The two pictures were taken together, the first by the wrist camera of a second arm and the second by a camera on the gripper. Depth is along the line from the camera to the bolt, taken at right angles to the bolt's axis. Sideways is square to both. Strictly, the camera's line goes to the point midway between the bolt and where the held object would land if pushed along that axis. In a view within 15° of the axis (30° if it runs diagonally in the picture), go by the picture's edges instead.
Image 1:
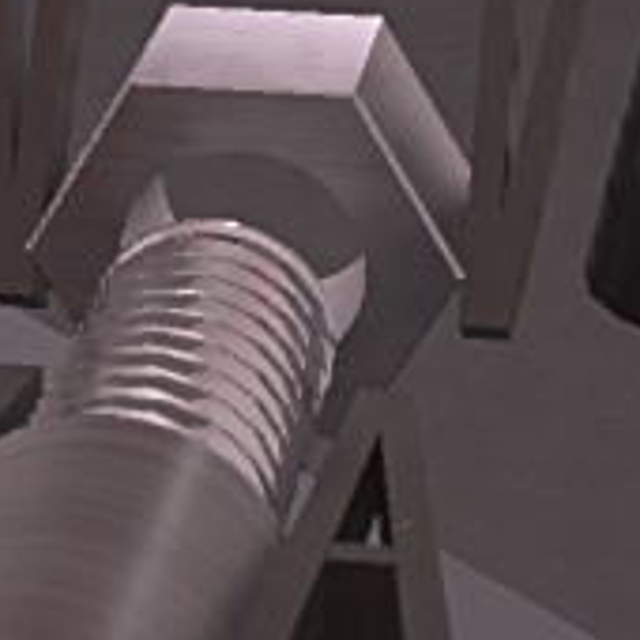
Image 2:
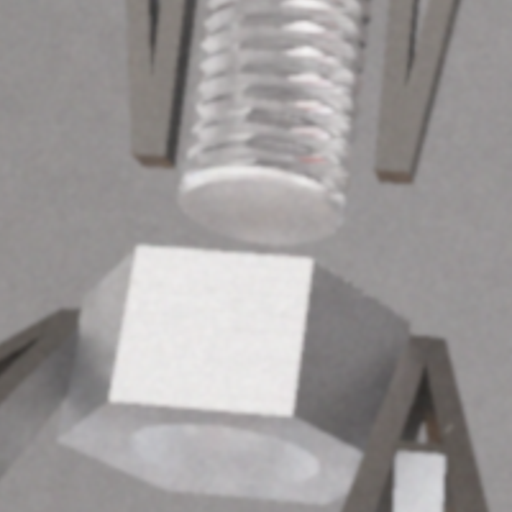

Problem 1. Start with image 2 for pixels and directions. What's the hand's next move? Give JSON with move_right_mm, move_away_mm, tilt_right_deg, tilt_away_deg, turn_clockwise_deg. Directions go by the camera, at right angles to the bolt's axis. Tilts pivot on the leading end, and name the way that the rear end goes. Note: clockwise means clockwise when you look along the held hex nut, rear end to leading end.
{"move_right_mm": 0.0, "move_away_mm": 0.0, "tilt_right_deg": 0, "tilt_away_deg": 0, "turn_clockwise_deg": 0}
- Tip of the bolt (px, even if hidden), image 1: (216, 327)
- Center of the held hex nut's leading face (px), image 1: (242, 264)
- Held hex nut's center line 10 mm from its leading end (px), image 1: (267, 201)
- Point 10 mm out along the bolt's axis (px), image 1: (244, 258)
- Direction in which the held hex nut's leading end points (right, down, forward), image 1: [-0.12, 0.34, -0.93]
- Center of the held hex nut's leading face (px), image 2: (245, 306)
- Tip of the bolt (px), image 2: (259, 212)
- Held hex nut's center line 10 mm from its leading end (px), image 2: (229, 414)
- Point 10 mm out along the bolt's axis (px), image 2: (244, 315)
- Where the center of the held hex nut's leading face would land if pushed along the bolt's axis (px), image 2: (259, 212)
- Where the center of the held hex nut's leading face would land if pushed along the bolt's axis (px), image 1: (216, 327)
